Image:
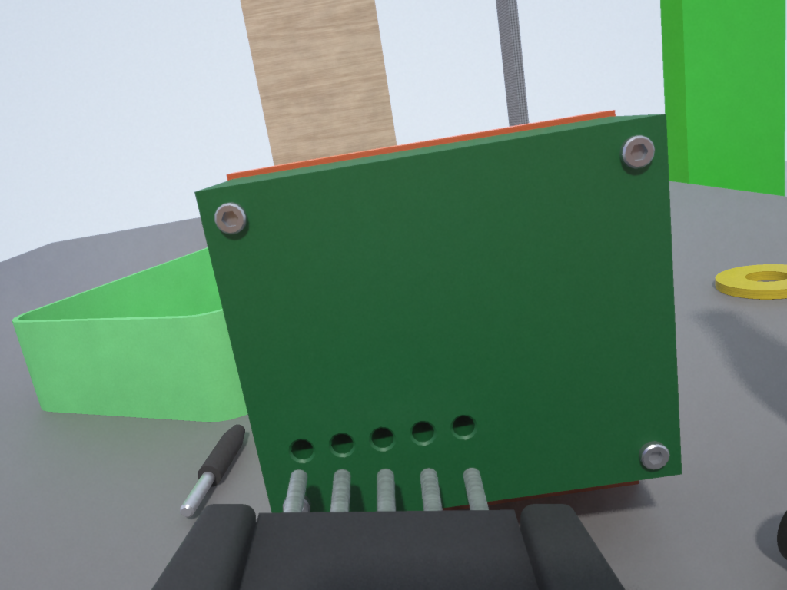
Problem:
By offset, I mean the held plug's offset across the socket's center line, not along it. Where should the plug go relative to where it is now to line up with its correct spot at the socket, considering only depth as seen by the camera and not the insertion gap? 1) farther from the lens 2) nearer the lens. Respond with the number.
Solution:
2
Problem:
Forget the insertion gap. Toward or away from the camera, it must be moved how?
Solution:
Toward the camera
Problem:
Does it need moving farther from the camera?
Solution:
No.
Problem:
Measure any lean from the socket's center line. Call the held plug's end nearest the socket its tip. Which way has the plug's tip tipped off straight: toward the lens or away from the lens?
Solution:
Toward the lens, by 5.9°.
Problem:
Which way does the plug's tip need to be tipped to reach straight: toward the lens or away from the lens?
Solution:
Away from the lens, by 5.9°.
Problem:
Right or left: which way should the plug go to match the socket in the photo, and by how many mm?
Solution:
Left, 1 mm
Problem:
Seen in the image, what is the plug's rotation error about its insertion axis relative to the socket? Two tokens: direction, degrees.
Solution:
clockwise 9.2
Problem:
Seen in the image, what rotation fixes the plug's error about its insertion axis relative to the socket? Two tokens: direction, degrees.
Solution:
anticlockwise 9.2
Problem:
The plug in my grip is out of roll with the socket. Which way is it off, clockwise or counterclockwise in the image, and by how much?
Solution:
Clockwise, by 9.2°.
